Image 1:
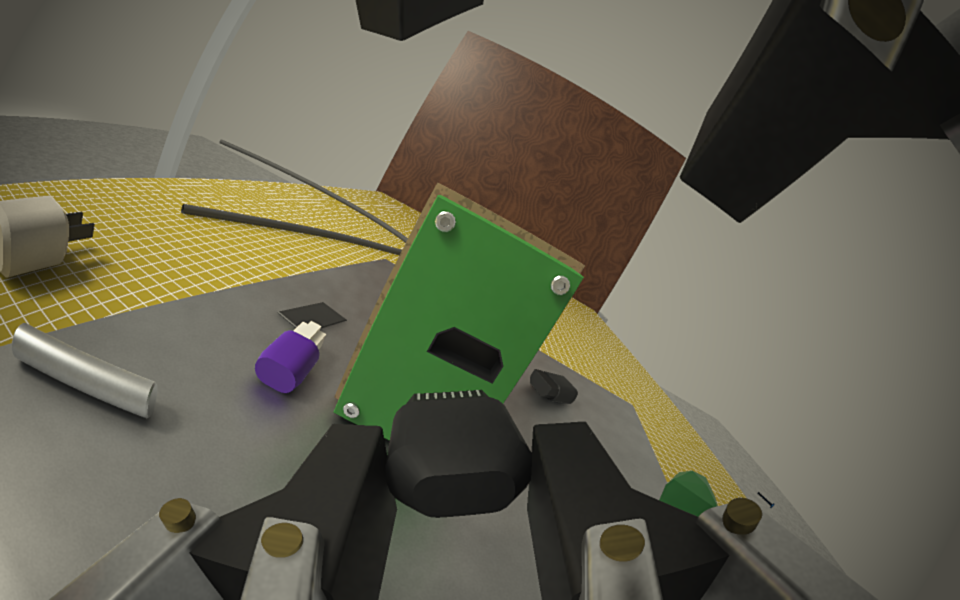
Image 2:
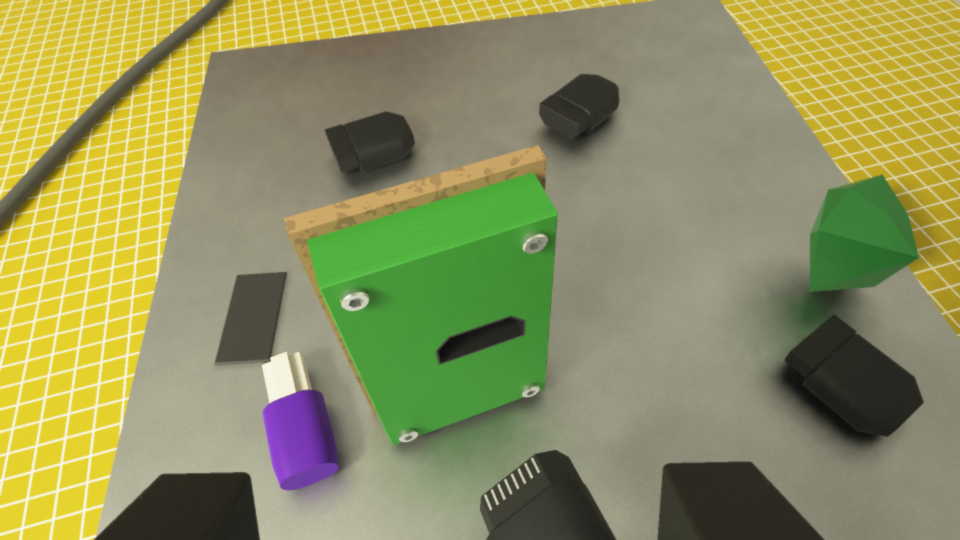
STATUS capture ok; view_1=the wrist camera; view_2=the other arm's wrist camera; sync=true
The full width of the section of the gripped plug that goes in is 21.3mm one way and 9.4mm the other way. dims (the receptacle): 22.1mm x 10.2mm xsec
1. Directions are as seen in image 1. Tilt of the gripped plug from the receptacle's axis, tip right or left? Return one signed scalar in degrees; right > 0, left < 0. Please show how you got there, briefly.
Tip at (448, 411)
30 mm back along its center line: (462, 484)
If it were straight, that would be at (439, 509)
The difference has a component of 21.6 px right
At about 6.49 px/mm, that's 21.6 / 6.49 = 3.3 mm
Its back end leans asin(3.3 / 30) = 6° that way, so its tip points left
Answer: -6
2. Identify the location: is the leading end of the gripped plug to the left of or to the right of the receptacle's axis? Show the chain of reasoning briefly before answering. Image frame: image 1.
Tip at (448, 411), receptacle at (468, 353)
Gap along the axis ≈ 34.9 mm
Pushed straight in, it lands at (455, 350)
Its miss has a component of 13.8 px left
Scale that way ≈ 3.27 px/mm
Offset = 13.8 / 3.27 = 4.2 mm
Answer: Left
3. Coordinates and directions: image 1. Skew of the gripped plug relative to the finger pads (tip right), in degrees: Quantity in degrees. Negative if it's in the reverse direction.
-7
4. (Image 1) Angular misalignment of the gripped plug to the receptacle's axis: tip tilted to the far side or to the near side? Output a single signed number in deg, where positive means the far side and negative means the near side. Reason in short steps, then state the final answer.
Tip at (448, 411)
30 mm back along its center line: (462, 484)
If it were straight, that would be at (439, 509)
The difference has a component of 22.8 px to the near side
At about 4.39 px/mm, that's 22.8 / 4.39 = 5.2 mm
Its back end leans asin(5.2 / 30) = 10° that way, so its tip points to the far side
Answer: +10
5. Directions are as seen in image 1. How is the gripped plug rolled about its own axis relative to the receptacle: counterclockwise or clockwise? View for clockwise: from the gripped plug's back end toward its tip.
Counterclockwise
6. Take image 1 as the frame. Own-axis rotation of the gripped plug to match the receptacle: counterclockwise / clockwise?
Clockwise
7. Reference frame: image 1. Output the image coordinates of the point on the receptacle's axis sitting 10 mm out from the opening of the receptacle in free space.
(468, 367)
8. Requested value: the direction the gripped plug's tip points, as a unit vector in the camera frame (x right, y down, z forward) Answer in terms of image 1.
[-0.14, -0.11, 0.98]
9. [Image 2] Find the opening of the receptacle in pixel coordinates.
(481, 338)
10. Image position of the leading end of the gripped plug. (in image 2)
(519, 480)
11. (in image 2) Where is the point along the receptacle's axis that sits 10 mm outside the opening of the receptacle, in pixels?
(495, 372)
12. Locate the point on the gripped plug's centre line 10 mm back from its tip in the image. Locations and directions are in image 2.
(539, 522)
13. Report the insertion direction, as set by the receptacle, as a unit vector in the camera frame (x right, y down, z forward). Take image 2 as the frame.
[-0.35, -0.74, 0.57]
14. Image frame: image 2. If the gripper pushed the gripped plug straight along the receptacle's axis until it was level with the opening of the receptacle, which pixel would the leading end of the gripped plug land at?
(465, 345)
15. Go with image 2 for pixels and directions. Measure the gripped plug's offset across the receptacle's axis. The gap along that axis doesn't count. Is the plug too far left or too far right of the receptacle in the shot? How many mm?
Left, 4.3 mm
